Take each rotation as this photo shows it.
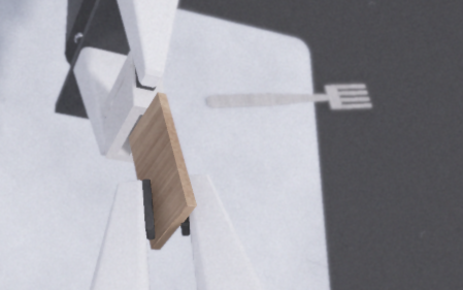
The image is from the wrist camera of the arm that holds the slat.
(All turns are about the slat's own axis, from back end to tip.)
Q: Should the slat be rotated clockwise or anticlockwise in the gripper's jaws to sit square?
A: Anticlockwise

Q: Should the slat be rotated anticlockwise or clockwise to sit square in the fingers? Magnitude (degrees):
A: Anticlockwise, 30°
